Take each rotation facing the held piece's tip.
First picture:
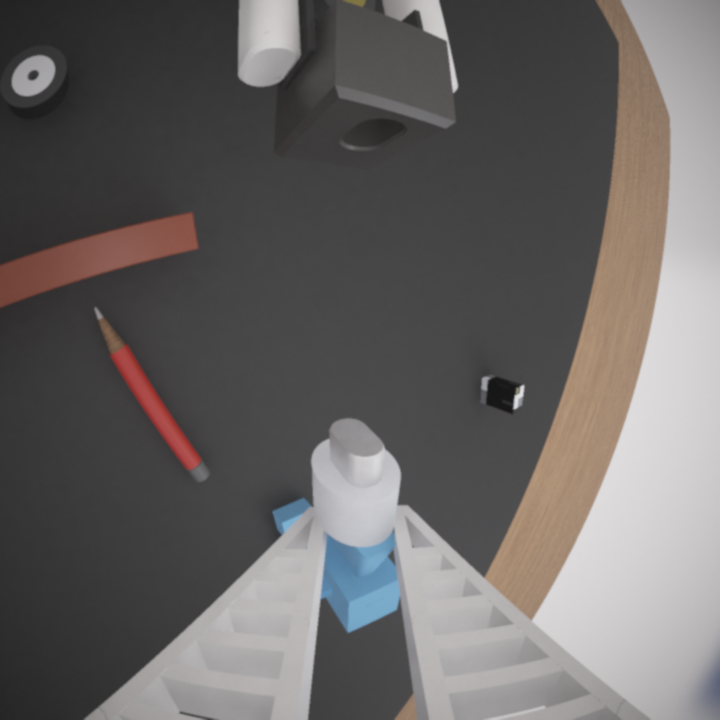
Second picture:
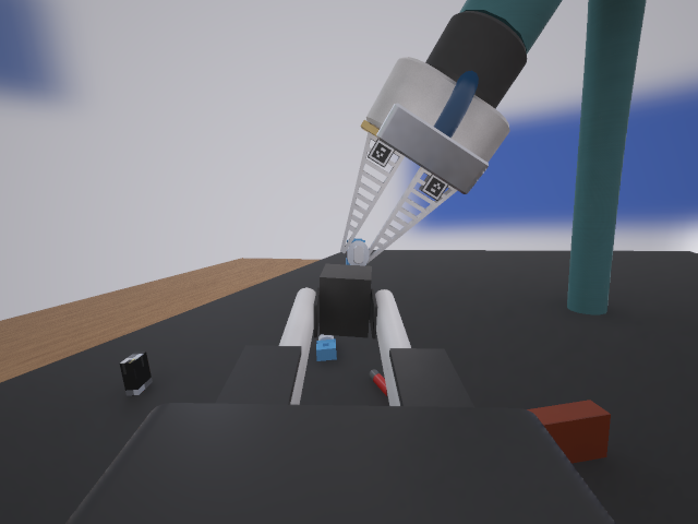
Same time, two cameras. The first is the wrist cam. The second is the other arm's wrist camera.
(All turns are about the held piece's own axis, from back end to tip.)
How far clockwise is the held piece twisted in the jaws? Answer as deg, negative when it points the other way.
-29
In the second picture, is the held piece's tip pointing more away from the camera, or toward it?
Toward
